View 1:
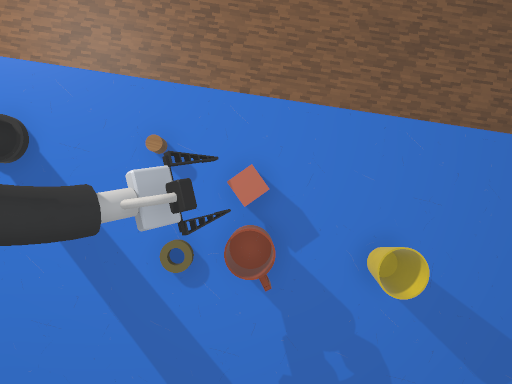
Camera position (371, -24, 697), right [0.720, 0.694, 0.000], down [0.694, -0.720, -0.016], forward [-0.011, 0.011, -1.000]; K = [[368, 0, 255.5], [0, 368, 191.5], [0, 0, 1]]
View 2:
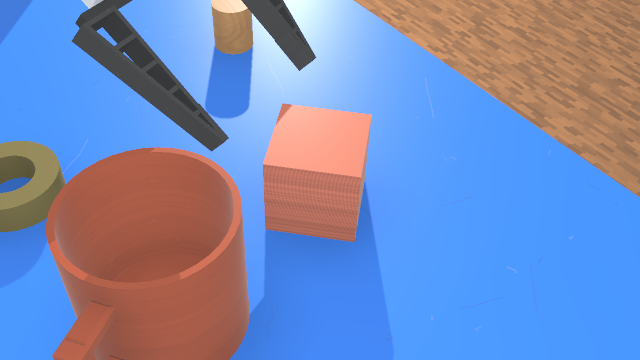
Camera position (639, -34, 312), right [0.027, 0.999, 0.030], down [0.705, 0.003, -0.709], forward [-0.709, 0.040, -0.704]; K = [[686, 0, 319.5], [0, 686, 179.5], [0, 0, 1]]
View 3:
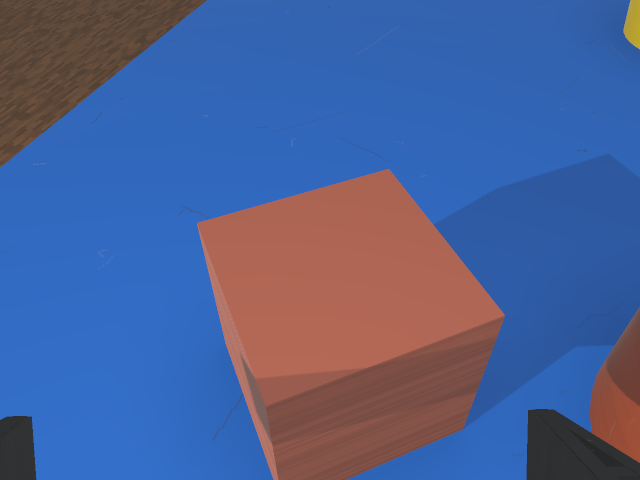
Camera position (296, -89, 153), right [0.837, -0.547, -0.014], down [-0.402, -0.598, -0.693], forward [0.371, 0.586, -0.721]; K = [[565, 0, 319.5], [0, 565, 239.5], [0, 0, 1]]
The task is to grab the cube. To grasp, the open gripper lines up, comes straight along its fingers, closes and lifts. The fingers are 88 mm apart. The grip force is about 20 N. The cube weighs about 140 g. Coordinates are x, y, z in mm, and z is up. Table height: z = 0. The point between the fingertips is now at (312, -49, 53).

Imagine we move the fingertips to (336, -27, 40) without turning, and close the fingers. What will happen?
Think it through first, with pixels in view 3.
Open fingertips: (134, 349) and (511, 344)
Their height above the table: 40 mm
Way in: clear.
The fingers overlap it by 25 mm from their tips.
Width at the pads: 58 mm
Once gripped, the pads press on it about 10° from head-on.
Weight: about 140 g
Center of mass: (337, 332)
The pads can hold that.
Answer: It's held firmly, and lifts cleanly.
